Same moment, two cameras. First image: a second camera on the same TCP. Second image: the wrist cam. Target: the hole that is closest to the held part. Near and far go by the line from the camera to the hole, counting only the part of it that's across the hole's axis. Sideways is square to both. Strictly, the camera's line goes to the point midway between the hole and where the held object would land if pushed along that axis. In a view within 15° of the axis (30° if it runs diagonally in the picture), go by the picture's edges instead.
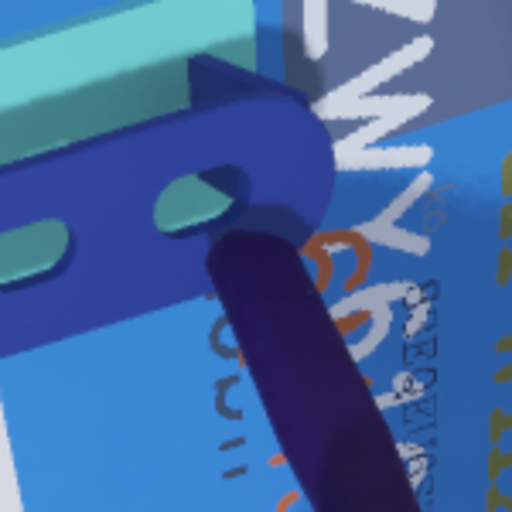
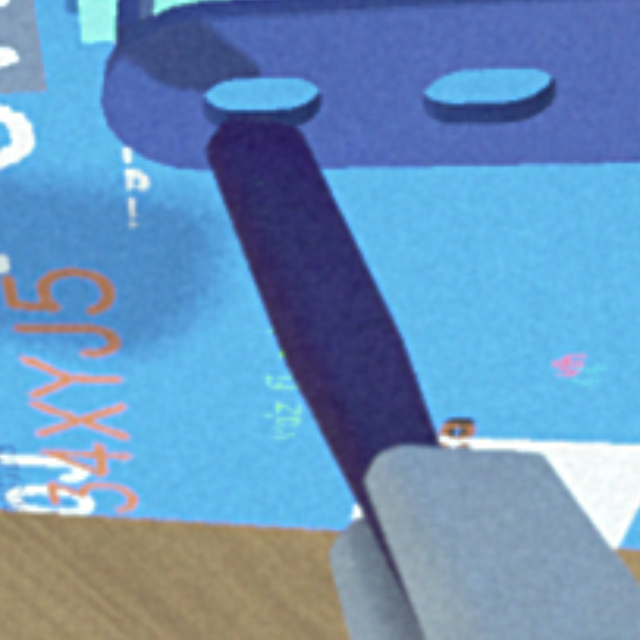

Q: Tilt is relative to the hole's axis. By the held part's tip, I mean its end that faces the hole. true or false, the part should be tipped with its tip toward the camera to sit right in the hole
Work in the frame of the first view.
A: true

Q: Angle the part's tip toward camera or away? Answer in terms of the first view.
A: toward

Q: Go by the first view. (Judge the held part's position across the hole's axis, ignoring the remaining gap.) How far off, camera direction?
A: 3.9 mm too far from the camera.

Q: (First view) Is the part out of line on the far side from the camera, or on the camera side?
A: On the far side from the camera, 3.9 mm.

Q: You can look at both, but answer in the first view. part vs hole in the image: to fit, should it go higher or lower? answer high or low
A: high

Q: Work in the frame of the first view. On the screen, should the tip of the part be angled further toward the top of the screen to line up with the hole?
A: No

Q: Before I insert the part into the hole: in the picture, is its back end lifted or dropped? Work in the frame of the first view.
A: Dropped

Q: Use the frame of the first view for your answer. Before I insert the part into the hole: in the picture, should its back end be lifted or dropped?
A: Lifted

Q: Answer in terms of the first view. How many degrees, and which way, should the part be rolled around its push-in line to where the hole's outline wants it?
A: 14° counterclockwise.
